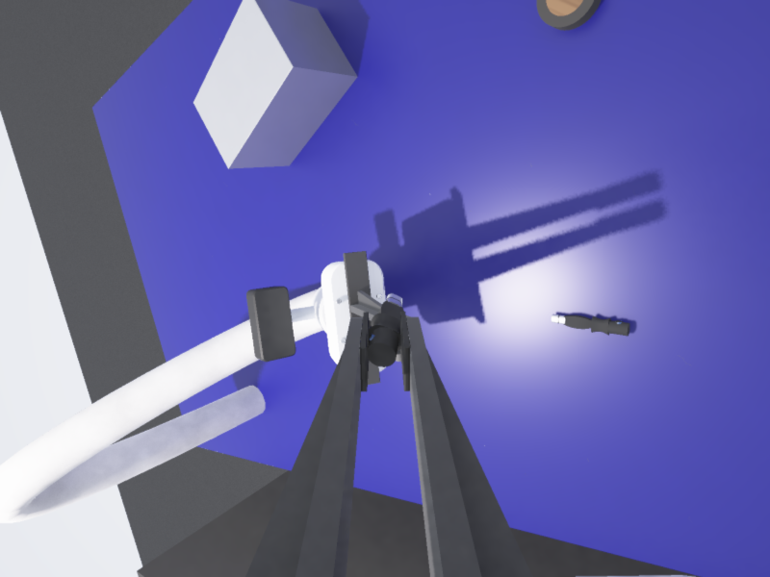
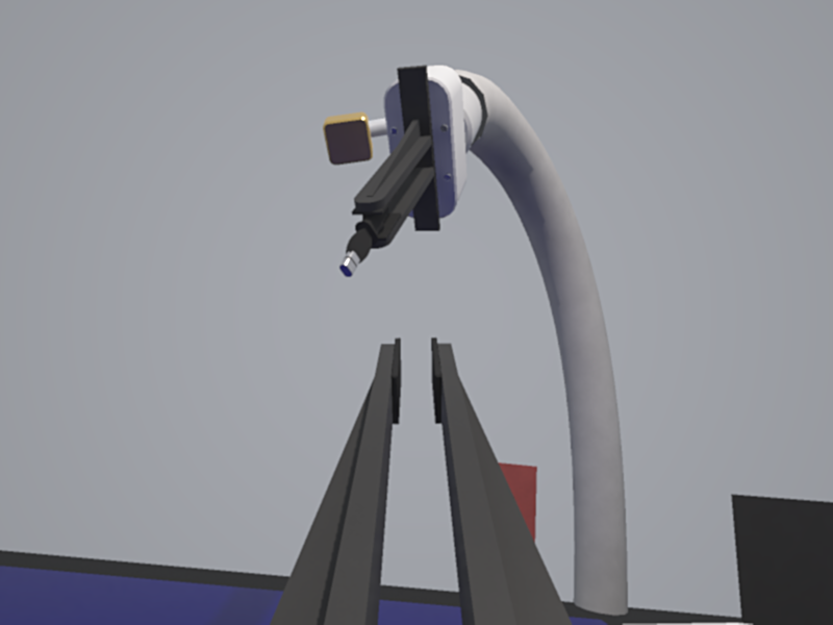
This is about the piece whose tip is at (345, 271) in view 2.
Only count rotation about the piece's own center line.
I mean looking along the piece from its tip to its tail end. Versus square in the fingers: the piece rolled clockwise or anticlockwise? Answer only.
Anticlockwise

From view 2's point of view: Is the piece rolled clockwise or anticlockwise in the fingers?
Anticlockwise

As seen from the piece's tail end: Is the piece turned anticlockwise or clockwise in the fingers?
Clockwise

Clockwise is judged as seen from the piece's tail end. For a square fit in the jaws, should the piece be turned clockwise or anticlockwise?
Anticlockwise
